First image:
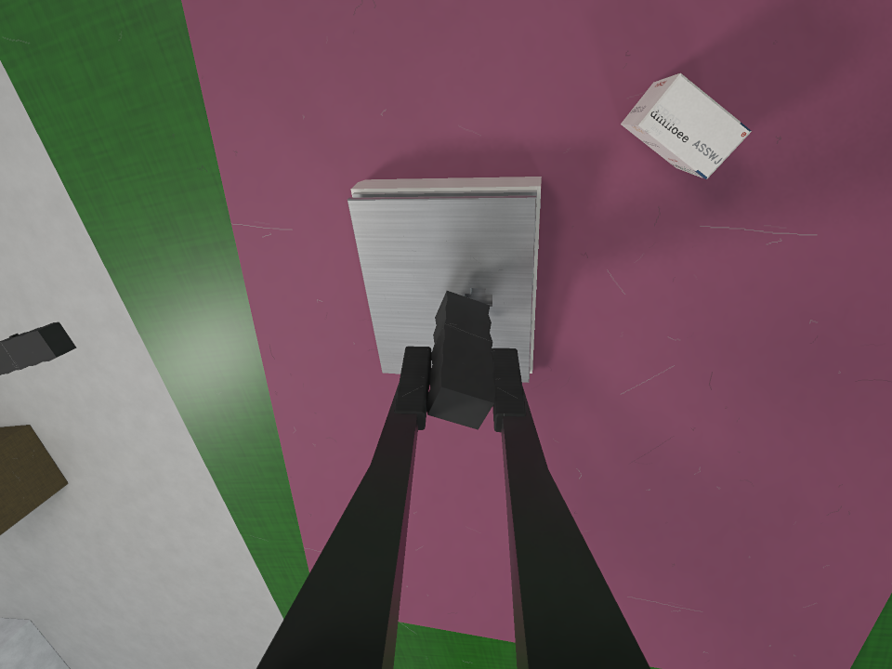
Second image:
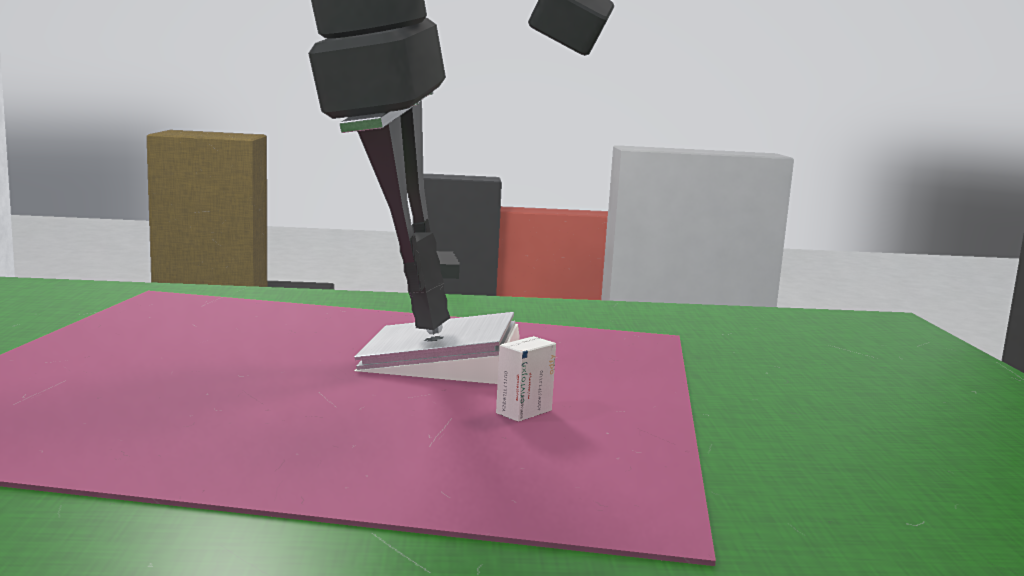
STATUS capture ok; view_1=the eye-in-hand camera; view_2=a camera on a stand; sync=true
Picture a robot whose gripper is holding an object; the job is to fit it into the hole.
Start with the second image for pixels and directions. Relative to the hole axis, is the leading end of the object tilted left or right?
Right
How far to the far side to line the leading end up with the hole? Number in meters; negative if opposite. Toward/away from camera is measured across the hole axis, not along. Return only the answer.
-0.007
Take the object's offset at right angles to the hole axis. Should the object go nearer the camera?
Yes
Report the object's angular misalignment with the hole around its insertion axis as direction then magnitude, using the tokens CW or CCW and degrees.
CW 24.9
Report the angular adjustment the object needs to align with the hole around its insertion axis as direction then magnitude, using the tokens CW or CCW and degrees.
CCW 24.9
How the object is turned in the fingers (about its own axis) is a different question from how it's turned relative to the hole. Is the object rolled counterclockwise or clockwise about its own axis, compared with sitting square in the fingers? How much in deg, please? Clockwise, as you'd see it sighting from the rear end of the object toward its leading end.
Clockwise, 20.9°
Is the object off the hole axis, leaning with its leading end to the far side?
Yes
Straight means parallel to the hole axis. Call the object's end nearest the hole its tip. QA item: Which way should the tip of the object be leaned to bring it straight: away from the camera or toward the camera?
The tip should be leaned 8.3° toward the camera.
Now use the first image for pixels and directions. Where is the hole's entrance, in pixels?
(478, 300)
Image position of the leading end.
(462, 303)
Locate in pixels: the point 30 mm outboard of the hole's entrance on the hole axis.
(468, 341)
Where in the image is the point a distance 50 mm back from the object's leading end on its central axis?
(461, 379)
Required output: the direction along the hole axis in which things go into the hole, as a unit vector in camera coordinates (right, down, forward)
[0.18, -0.58, 0.79]
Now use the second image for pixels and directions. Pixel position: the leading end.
(435, 332)
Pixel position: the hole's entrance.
(433, 338)
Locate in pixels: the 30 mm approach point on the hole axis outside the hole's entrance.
(426, 292)
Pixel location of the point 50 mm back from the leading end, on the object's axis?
(420, 258)
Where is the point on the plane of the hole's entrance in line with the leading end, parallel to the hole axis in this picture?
(435, 335)
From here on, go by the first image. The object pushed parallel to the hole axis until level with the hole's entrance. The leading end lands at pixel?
(463, 300)
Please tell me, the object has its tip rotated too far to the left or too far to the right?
Too far to the left.
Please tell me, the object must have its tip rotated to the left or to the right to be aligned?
To the right.
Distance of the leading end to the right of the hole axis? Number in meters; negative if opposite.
-0.006
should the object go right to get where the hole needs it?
yes
